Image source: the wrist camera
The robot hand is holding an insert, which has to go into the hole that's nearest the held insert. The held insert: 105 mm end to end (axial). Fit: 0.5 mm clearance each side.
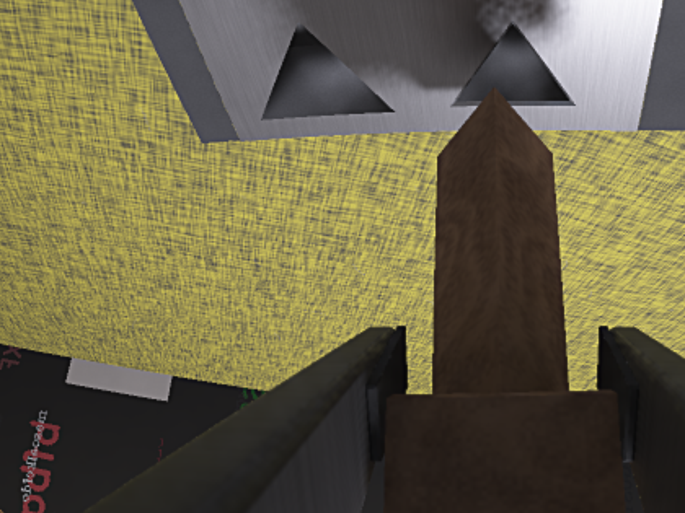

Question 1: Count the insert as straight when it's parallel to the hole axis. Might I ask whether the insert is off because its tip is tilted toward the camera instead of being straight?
Yes
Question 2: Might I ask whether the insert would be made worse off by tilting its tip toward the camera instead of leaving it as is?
Yes
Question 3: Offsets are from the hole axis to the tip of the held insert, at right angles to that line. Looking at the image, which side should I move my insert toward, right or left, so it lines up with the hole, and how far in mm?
Right, 4.7 mm
